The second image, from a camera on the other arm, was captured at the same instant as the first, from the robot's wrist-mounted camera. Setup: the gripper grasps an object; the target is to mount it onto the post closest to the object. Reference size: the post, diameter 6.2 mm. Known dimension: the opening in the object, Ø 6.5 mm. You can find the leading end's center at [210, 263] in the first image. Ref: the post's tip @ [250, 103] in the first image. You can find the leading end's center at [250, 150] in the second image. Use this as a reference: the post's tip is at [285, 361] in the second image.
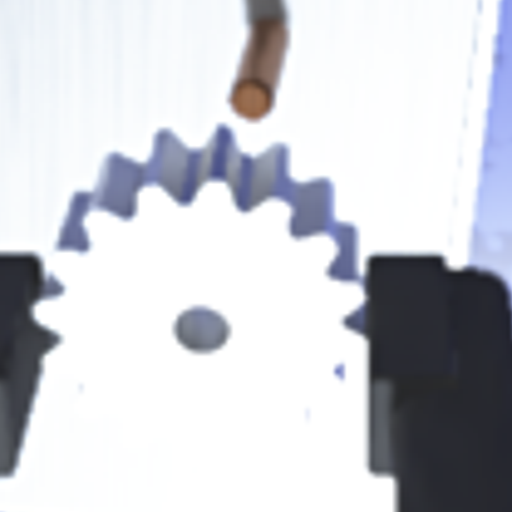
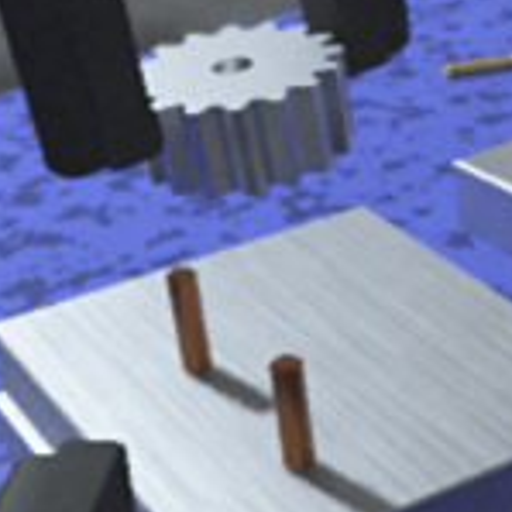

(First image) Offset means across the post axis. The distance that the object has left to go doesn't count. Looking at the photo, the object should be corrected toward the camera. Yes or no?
Yes

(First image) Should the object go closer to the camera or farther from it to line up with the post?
Closer
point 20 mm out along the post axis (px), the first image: [231, 175]
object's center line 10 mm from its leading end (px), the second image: [237, 89]
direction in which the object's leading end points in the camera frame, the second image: [0.09, 0.77, 0.63]
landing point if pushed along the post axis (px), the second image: [280, 357]
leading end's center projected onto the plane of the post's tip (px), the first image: [251, 115]

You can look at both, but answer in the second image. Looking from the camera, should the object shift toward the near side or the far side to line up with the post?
Near side

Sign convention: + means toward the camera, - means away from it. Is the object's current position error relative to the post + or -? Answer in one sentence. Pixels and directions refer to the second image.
The error is -.
